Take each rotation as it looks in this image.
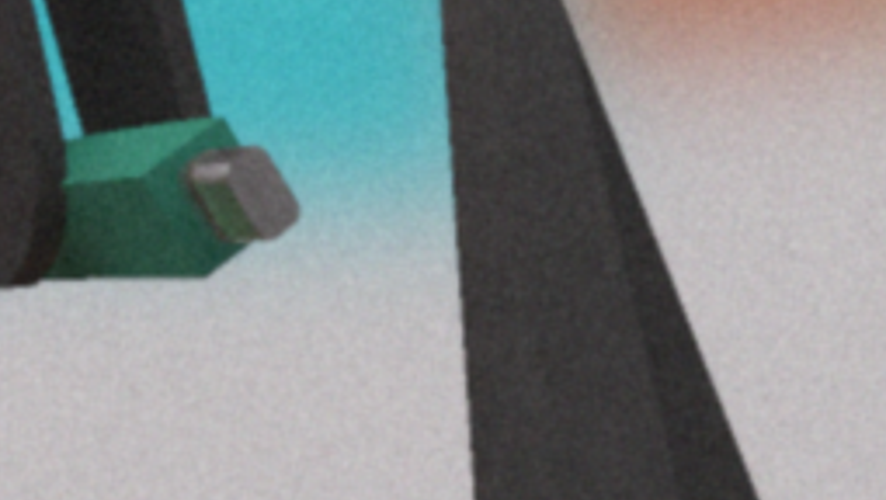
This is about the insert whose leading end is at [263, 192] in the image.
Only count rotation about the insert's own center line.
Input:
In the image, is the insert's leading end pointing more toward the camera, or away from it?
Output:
Toward

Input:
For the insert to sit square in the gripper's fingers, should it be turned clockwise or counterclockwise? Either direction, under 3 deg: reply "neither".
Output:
Clockwise

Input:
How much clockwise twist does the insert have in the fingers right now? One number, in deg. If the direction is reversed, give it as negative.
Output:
-31
